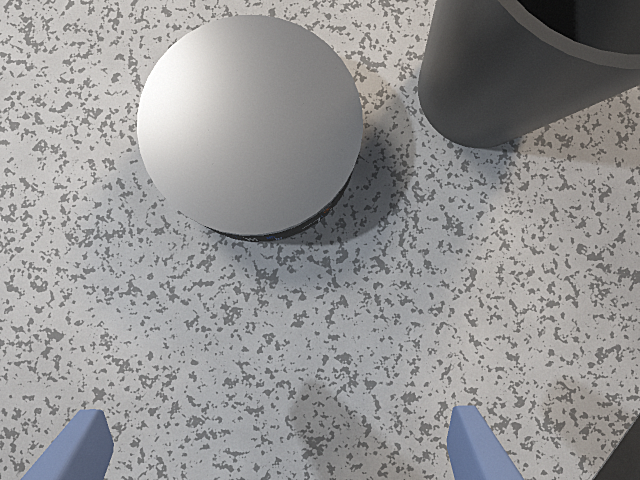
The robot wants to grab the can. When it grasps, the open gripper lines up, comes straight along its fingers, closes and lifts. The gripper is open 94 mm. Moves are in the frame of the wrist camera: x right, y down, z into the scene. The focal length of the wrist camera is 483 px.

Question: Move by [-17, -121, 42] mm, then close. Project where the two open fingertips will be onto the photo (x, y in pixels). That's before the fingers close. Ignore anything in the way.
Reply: [113, 48] and [372, 47]

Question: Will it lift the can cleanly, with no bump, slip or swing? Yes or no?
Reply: No

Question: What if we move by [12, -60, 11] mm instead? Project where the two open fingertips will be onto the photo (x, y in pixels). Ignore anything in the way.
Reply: [165, 212] and [479, 210]

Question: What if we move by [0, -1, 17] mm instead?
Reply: [132, 403] and [434, 400]

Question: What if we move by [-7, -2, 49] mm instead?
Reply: [147, 372] and [397, 370]

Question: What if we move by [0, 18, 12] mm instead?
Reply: [126, 470] and [438, 467]

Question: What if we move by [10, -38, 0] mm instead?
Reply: [145, 289] and [485, 286]

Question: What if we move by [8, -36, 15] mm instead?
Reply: [155, 292] and [461, 290]
